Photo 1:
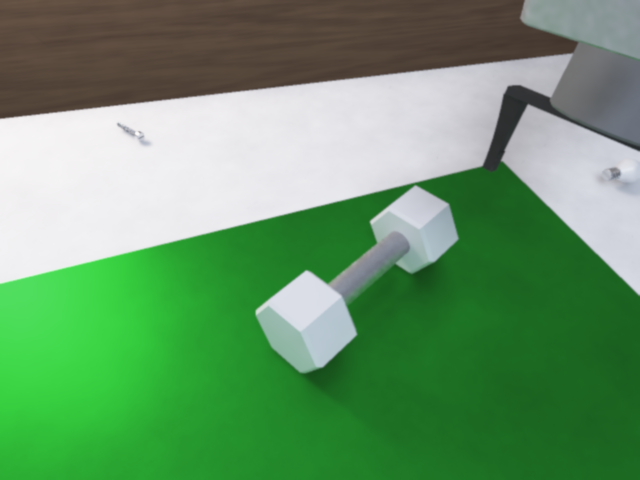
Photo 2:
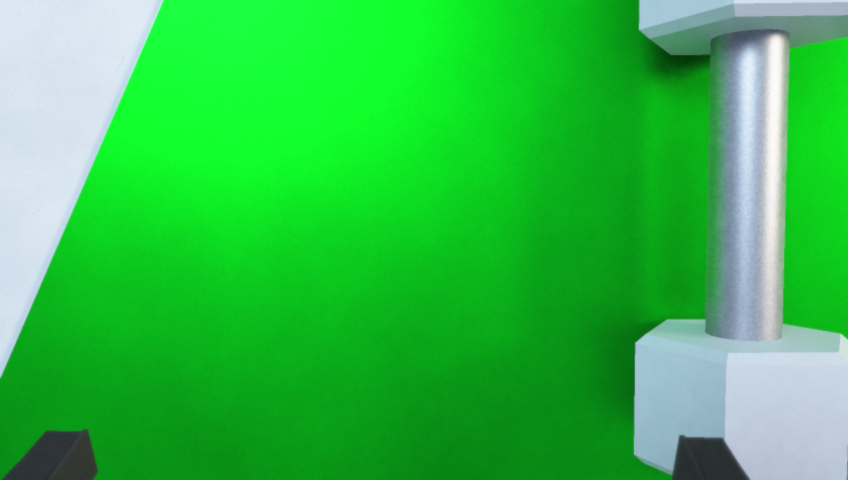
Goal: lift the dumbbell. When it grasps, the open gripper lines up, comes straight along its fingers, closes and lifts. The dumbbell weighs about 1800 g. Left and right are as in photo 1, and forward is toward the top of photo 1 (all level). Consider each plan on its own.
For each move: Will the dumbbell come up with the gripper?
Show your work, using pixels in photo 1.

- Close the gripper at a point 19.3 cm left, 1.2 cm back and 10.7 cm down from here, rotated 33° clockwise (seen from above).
Open fingertips: [259, 265] and [281, 375]
Their height above the table: 4.3 cm
Way in: clear.
The fingers overlap it by 2.3 cm from their tips.
They meet a corner or a slope.
That's too steep for friction to hold.
Answer: No.

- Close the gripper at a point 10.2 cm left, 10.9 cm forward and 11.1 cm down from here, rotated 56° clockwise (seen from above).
Open fingertips: [368, 254] and [380, 180]
Their height above the table: 3.9 cm
Way in: a finger hits the dumbbell at [376, 253].
Answer: No.
